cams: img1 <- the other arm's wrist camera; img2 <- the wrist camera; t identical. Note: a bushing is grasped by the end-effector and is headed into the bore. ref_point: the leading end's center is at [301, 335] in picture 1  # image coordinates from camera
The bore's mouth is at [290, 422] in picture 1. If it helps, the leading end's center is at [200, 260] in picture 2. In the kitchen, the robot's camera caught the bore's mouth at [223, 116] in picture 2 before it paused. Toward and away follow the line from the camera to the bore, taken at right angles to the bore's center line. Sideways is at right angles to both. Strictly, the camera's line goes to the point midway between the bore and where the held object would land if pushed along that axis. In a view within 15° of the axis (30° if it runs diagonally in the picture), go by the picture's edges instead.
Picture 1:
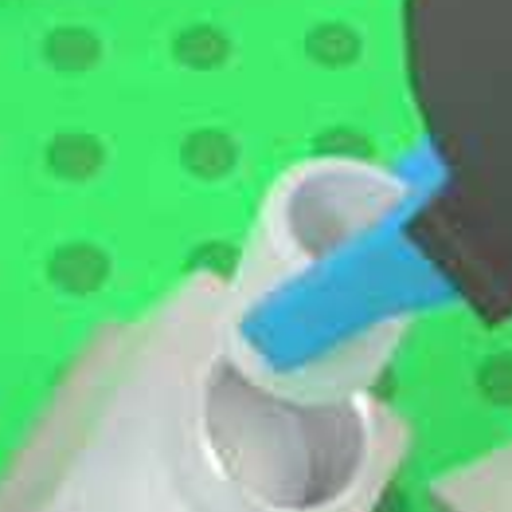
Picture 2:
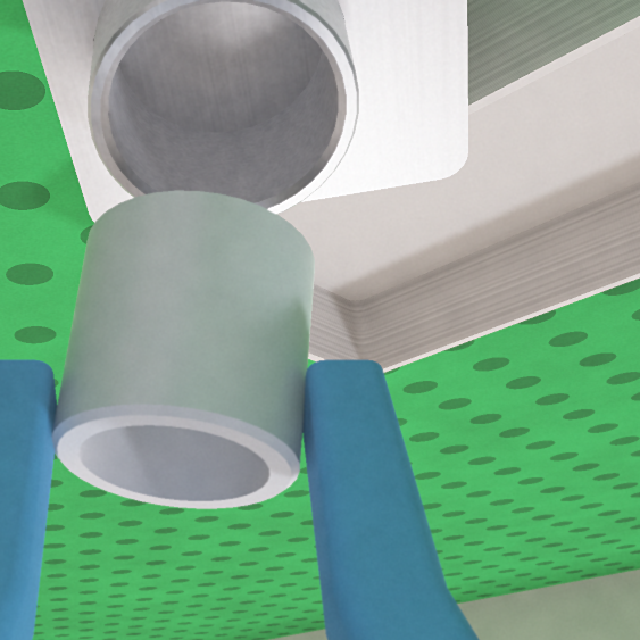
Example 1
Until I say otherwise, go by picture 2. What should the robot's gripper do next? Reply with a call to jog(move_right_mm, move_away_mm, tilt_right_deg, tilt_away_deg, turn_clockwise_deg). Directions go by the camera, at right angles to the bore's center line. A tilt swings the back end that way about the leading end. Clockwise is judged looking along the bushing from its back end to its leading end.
jog(3.3, -9.9, 8, -19, 0)
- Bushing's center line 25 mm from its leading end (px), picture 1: [353, 226]
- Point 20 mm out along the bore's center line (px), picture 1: [353, 383]
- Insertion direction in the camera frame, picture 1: [-0.35, 0.21, 0.91]
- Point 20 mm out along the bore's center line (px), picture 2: [228, 218]
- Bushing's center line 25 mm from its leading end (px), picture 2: [174, 461]
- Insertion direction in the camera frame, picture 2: [0.00, -0.72, 0.70]
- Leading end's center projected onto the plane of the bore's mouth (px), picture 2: [198, 188]
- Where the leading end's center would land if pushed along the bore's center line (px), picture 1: [257, 365]
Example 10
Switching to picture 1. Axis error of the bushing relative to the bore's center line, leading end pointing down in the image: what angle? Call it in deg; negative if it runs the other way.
20
